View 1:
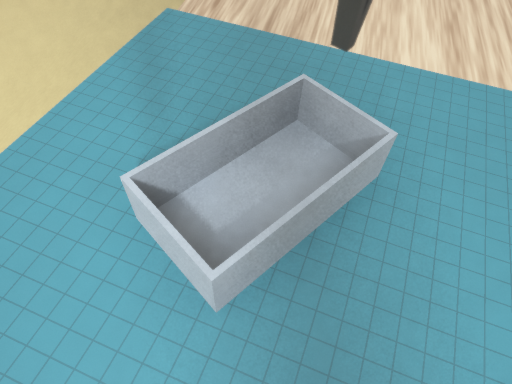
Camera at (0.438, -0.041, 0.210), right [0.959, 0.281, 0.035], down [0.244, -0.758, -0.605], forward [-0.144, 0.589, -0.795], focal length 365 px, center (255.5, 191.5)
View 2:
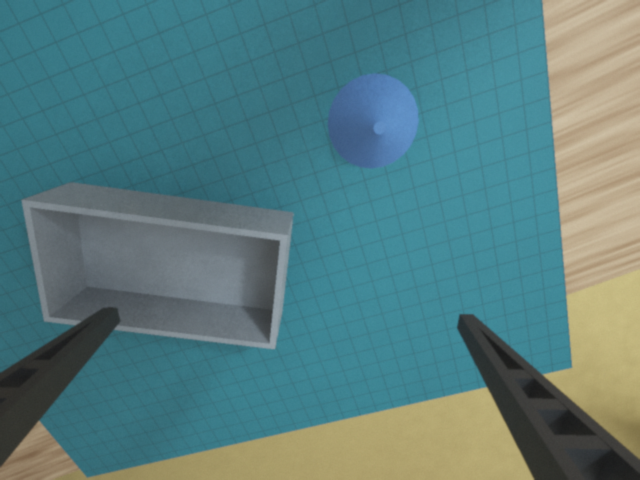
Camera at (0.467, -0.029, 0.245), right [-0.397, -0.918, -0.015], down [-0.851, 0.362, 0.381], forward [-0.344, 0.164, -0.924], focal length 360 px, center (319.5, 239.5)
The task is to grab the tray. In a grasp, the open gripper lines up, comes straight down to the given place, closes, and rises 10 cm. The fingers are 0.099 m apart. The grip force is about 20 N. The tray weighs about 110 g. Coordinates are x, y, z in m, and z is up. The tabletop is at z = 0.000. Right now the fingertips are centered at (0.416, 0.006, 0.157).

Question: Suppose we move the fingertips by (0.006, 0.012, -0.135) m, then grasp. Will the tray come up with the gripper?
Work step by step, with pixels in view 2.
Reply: Open fingertips: (210, 192) and (365, 195)
Their height above the table: 0.022 m
Way in: clear.
Between the pads: nothing. They close 0.010 m to the side of it.
Answer: No
